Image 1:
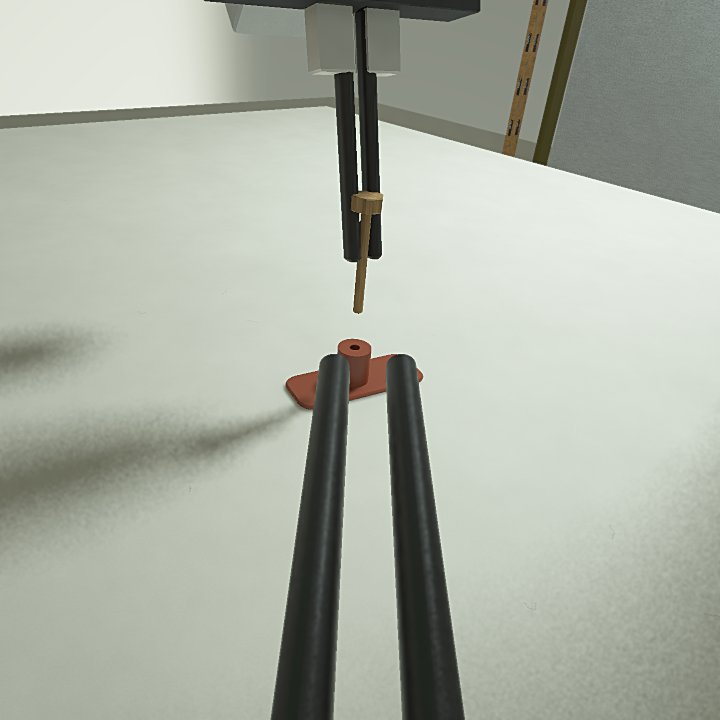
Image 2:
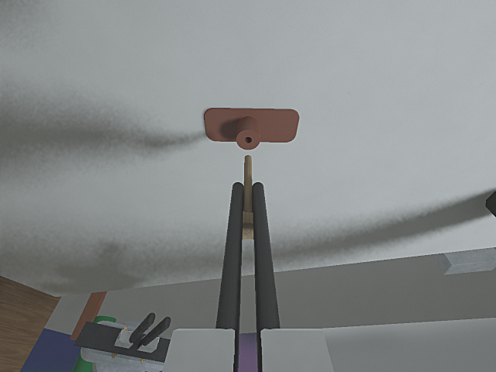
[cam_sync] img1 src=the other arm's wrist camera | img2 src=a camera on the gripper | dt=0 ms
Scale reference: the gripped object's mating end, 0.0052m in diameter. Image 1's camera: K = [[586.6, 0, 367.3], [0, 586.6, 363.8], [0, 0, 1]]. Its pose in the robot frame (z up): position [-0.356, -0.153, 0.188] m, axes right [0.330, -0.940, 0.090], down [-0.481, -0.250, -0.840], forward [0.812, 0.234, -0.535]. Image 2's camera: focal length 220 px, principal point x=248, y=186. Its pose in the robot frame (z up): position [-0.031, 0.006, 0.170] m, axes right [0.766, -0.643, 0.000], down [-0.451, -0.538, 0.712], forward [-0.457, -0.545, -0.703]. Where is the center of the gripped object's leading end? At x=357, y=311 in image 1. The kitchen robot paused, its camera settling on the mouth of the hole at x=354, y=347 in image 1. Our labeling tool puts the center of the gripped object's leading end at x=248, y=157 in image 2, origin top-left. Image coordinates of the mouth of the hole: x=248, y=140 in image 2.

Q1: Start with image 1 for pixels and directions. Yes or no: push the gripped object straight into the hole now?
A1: Yes. It's lined up and straight, so push it straight in.
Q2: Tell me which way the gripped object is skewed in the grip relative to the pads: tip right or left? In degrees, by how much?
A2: 0°
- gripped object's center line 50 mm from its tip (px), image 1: x=365, y=219
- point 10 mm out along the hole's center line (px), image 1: x=356, y=331
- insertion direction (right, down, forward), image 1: [-0.09, 0.84, 0.53]
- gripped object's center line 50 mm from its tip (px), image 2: x=247, y=213
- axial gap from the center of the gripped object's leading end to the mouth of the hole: 22 mm
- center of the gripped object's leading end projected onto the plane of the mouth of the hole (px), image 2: x=248, y=140
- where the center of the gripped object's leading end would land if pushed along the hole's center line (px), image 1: x=354, y=347
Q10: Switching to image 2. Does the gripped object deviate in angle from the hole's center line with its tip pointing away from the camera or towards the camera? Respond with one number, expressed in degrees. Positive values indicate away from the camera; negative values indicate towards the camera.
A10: 1
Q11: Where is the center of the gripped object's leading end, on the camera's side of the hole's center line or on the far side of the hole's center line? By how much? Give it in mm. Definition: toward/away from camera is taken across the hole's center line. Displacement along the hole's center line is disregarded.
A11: 0 mm
